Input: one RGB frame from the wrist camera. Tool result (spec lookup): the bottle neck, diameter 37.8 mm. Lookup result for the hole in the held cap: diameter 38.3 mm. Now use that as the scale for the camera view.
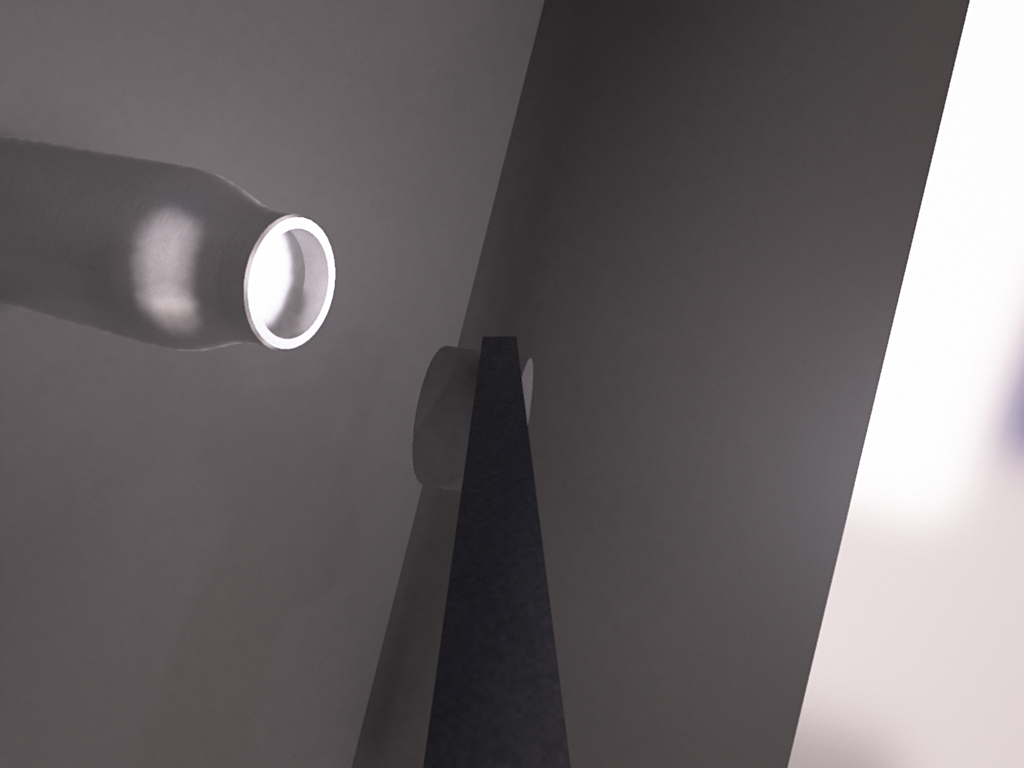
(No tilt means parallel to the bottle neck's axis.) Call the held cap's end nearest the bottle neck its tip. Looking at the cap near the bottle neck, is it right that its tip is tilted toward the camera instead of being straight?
Yes
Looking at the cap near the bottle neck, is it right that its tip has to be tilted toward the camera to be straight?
No
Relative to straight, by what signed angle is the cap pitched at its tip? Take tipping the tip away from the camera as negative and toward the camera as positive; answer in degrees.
+6.7°
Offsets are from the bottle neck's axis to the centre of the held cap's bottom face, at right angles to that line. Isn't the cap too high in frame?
No
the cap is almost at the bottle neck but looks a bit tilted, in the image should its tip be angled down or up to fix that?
its tip should be angled up.
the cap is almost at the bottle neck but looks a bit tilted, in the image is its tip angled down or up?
its tip is angled down.
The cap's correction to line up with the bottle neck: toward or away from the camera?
Toward
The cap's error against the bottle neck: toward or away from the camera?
Away
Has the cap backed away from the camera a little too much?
Yes
